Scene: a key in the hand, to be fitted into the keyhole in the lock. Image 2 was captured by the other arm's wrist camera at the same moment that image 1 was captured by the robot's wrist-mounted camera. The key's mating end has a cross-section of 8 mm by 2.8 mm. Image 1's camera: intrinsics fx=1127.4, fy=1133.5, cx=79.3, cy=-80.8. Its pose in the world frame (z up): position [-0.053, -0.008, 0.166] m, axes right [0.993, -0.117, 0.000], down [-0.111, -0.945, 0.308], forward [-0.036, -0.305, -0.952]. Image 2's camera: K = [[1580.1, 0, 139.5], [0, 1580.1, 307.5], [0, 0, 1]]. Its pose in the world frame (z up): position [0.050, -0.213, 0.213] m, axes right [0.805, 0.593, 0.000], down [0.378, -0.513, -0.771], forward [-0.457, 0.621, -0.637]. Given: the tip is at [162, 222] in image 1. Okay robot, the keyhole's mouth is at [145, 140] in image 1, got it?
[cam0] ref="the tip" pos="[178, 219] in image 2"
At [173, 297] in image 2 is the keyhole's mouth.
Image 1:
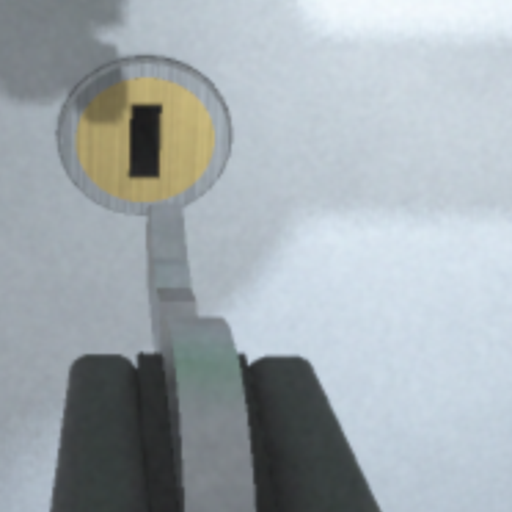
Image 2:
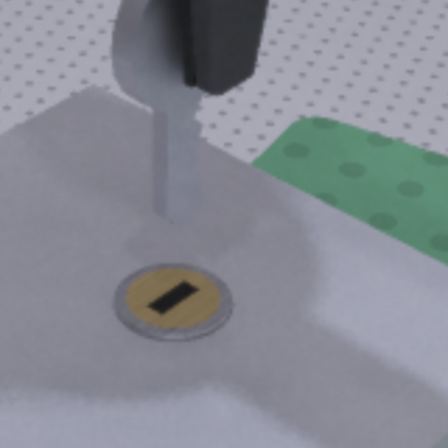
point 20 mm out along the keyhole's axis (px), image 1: [158, 259]
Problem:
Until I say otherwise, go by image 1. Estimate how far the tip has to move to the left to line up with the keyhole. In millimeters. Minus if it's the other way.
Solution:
0.7
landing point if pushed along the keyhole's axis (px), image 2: [177, 299]
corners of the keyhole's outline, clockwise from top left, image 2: [146, 306], [184, 280], [200, 289], [161, 315]
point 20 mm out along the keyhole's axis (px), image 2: [175, 186]
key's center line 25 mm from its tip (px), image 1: [189, 435]
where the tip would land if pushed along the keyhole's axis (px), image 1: [152, 140]
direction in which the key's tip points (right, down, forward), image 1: [0.00, -0.31, 0.95]
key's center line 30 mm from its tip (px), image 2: [181, 33]
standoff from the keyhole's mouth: 14.6 mm
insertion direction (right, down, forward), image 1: [0.00, -0.31, 0.95]
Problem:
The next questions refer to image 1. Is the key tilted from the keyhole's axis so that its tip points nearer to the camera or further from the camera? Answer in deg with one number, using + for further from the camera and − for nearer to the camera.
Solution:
0
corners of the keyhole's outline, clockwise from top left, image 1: [130, 103], [162, 103], [159, 177], [128, 177]
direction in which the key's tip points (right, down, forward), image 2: [0.00, 0.77, 0.64]
